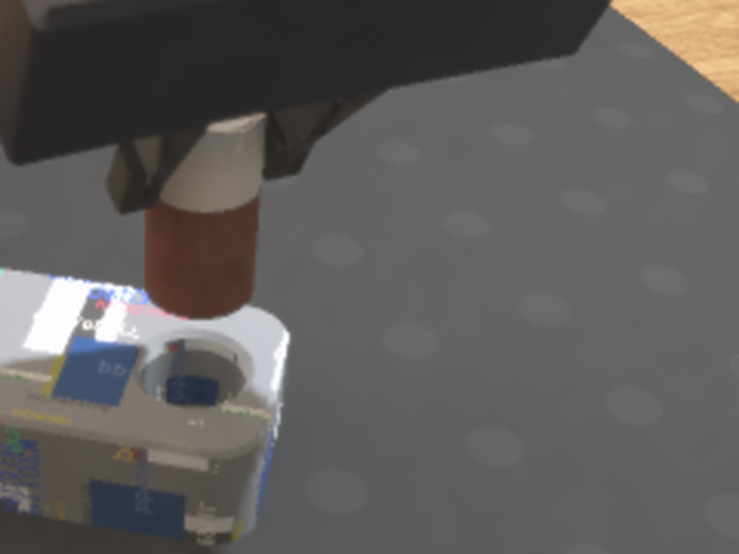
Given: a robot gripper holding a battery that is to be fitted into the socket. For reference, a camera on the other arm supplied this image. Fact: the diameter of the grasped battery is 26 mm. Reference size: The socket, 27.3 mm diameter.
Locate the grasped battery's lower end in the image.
(199, 287)
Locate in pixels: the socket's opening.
(193, 366)
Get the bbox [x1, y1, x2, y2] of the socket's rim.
[138, 332, 247, 402]
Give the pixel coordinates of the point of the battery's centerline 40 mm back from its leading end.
(205, 142)
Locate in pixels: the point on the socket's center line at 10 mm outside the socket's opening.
(194, 335)
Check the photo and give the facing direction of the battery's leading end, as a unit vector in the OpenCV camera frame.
[-0.09, 0.77, 0.63]
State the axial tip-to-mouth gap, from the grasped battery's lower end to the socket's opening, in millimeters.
25.6 mm
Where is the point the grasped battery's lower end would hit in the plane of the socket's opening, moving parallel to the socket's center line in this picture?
(195, 369)
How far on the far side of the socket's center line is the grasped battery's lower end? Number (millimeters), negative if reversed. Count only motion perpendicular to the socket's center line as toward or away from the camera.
-1.2
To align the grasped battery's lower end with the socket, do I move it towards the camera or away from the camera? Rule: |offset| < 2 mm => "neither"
neither
